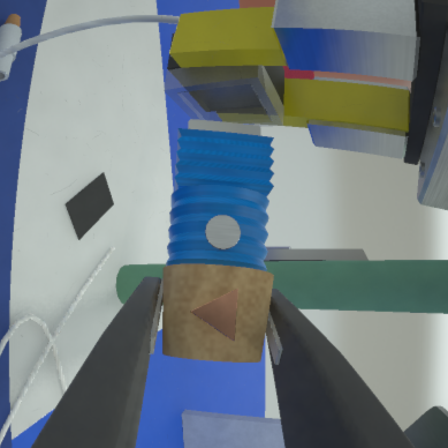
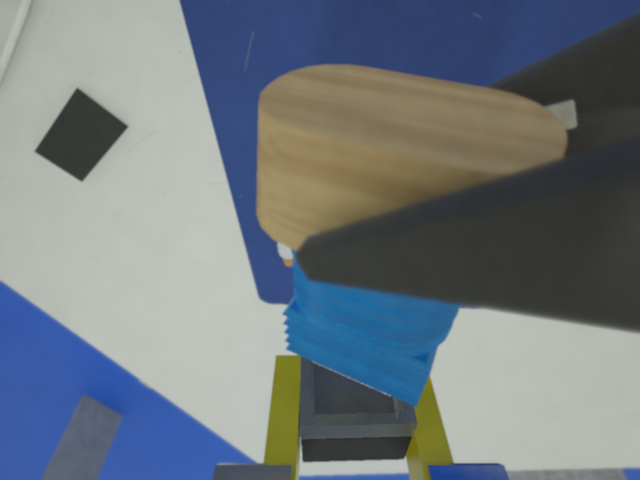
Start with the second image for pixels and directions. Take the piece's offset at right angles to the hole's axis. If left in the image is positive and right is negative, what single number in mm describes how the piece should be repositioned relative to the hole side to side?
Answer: +2 mm
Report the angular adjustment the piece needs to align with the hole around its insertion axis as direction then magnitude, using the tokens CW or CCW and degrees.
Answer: CCW 27
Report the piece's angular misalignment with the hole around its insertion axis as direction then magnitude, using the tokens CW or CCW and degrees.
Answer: CW 27
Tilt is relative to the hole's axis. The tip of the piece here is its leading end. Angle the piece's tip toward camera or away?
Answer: toward
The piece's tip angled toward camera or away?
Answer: away
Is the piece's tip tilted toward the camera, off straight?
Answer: No.
